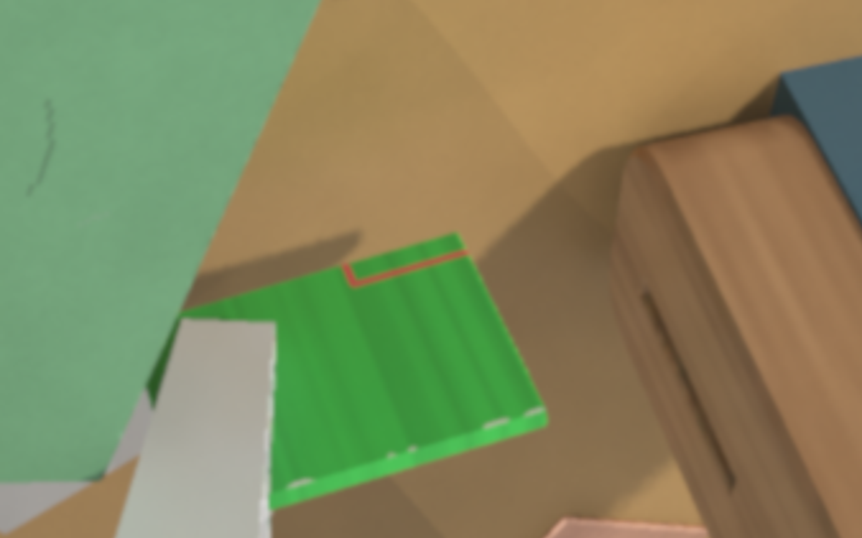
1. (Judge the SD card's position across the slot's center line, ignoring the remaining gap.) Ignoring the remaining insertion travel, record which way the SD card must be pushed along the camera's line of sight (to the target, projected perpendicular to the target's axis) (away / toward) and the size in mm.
Away, 13 mm
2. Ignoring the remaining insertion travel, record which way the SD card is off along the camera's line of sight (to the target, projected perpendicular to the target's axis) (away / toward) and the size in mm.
Toward, 13 mm
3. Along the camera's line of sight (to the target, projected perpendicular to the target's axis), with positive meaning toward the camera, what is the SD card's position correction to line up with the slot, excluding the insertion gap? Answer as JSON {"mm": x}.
{"mm": -13}
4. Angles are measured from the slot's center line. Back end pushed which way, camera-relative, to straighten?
Toward the camera.
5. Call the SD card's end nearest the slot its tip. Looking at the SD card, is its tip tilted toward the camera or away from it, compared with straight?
toward
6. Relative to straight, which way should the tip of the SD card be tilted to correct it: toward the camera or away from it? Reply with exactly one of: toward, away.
away
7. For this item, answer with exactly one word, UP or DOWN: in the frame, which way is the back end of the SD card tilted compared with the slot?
DOWN
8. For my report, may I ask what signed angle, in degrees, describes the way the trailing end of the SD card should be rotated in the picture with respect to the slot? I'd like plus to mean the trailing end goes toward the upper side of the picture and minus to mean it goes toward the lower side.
+4°
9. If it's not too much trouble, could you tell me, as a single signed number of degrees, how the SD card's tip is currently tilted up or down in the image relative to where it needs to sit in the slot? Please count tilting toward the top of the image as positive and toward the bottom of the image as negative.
+4°
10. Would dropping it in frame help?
Yes
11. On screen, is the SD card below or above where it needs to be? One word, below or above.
above
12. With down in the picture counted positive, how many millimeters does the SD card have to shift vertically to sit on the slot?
9 mm
